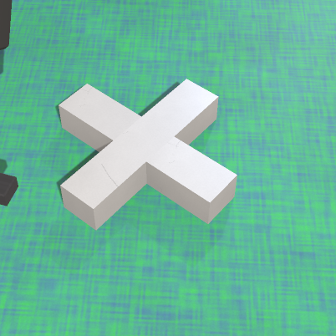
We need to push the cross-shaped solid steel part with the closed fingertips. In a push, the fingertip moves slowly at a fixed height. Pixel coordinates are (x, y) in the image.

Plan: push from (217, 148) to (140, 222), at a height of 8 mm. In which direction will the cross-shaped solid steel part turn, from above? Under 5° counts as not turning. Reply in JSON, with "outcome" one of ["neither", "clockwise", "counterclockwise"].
{"outcome": "clockwise"}
